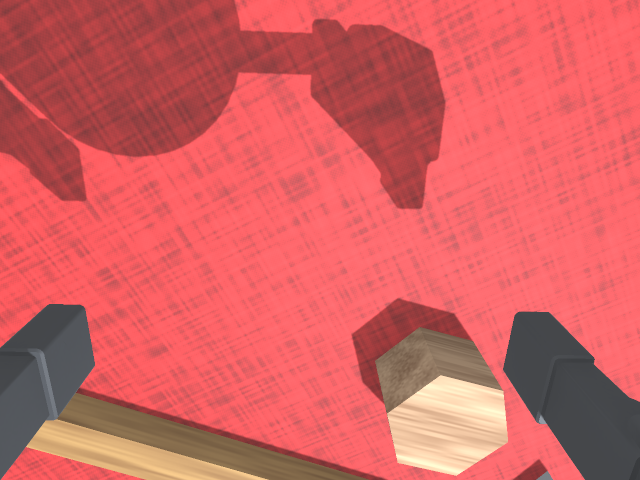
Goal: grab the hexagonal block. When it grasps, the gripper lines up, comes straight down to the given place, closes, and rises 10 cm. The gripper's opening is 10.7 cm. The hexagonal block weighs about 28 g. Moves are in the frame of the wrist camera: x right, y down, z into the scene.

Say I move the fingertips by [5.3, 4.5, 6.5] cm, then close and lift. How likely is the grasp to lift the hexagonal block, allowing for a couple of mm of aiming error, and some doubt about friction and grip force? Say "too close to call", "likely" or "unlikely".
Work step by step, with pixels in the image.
Open fingertips: [307, 415] and [571, 417]
Their height above the table: 1.7 cm
Way in: clear.
The fingers overlap it by 1.4 cm from their tips.
Width at the pads: 4.4 cm
Once gripped, the pads press on it about 5° from head-on.
Weight: about 28 g
Center of mass: [437, 398], 0.8 cm horizontally from the middle of where it's gripped
The pads can hold that.
Answer: likely

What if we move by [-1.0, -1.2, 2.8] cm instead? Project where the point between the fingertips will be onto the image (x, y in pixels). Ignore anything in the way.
[275, 283]

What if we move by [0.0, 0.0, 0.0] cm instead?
[301, 339]

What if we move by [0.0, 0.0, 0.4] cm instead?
[303, 336]

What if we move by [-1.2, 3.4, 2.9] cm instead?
[270, 424]

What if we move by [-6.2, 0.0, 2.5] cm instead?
[106, 322]
